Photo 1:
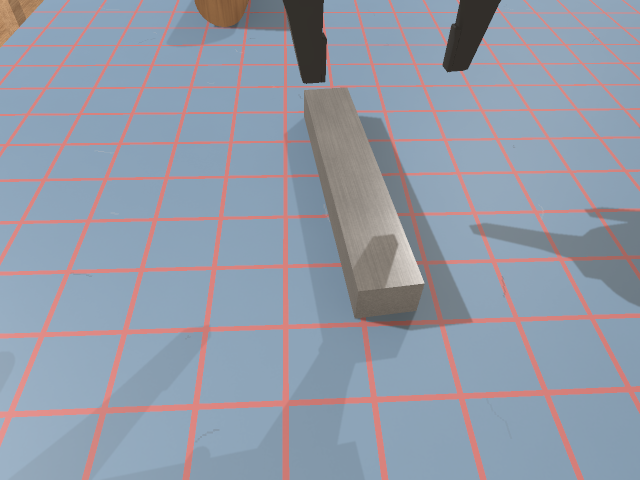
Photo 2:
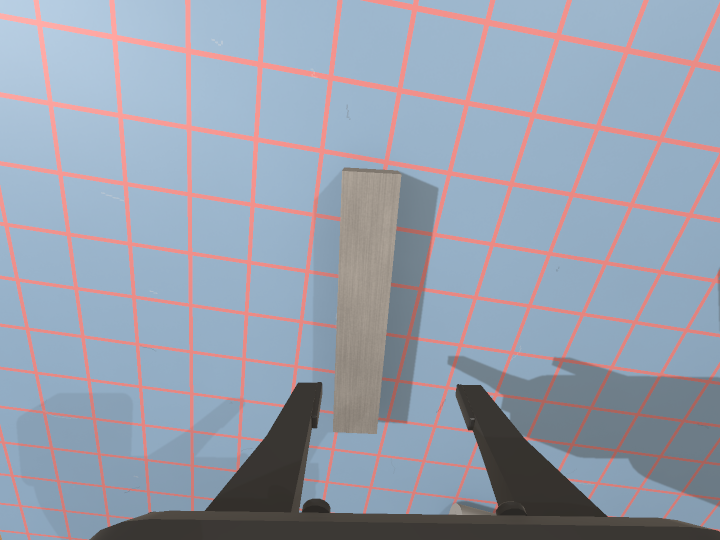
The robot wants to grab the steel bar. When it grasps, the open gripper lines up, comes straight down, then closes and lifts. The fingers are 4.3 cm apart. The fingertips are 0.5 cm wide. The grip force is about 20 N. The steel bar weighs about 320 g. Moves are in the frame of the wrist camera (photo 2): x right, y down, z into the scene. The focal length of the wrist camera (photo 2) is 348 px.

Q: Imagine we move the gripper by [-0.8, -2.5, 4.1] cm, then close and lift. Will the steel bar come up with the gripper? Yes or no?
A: Yes
